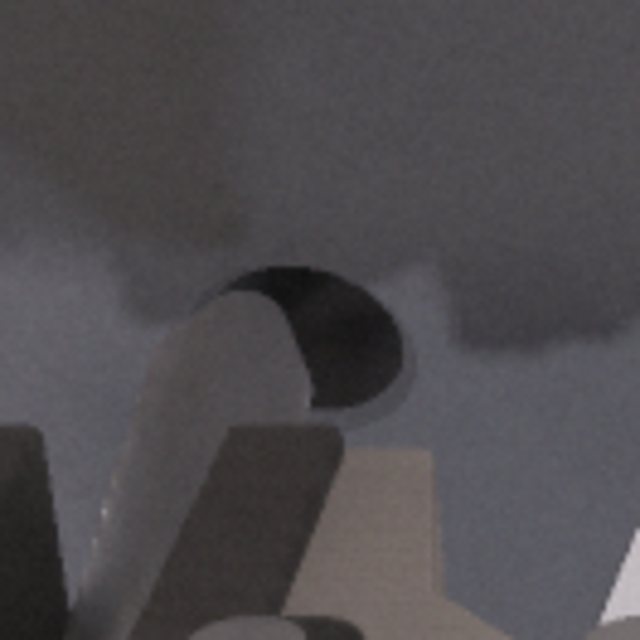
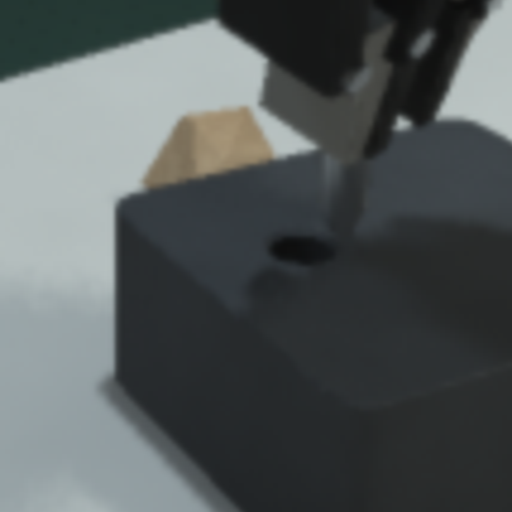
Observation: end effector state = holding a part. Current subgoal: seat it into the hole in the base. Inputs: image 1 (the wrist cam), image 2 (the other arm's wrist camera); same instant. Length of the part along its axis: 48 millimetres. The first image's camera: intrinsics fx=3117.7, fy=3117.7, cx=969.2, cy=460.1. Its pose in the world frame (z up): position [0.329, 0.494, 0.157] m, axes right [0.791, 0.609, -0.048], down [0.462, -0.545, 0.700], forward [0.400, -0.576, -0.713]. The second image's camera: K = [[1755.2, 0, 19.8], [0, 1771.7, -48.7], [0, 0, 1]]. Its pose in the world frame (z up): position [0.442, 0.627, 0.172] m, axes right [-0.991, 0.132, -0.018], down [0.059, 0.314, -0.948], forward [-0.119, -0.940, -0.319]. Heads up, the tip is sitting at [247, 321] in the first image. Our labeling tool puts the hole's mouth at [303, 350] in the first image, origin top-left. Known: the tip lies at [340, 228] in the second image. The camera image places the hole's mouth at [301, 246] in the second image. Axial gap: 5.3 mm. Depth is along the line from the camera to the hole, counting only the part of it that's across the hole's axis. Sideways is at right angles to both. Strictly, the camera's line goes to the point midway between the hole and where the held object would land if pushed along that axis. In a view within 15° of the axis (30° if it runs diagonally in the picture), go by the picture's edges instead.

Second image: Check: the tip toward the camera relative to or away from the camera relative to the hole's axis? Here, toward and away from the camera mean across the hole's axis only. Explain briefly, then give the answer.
The second image: tip at [340, 228], hole at [301, 246]
The first image: tip at [247, 321], hole at [303, 350]
Let g be the gap along the axis, d the offset away from the second image's camera, and s the offset to the right in the second image
s ≈ 6.1 mm
In the second image it looks 3.2 mm out along the axis: 0.88 g + 0.47 d - 0.01 s = 3.2
In the first image it looks -3.1 mm across the axis (right is positive): -0.58 d - 0.82 s = -3.1
Solving: g = 5.5 mm, d = -3.3 mm
So: toward
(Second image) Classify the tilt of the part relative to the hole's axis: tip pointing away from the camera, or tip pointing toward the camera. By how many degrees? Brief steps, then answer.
If it were straight, the part would be seen about 63° from end-on
It's seen about 59° from end-on
Its rear end leans 63 - 59 = 4° toward the camera, so its tip points away from the camera
So: away, 4°
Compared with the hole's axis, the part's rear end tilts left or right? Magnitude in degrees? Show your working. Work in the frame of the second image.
Tip at [340, 228]
10 mm back along its center line: [344, 173]
If it were straight, that would be at [343, 171]
The difference has a component of 1.2 px right
At about 6.42 px/mm, that's 1.2 / 6.42 = 0.2 mm
Its rear end leans asin(0.2 / 10) = 1° that way, so its tip points left
So: right, 1°
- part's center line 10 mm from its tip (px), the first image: [211, 448]
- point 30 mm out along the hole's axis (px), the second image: [307, 75]
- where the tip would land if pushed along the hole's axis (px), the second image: [339, 258]
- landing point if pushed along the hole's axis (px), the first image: [268, 254]
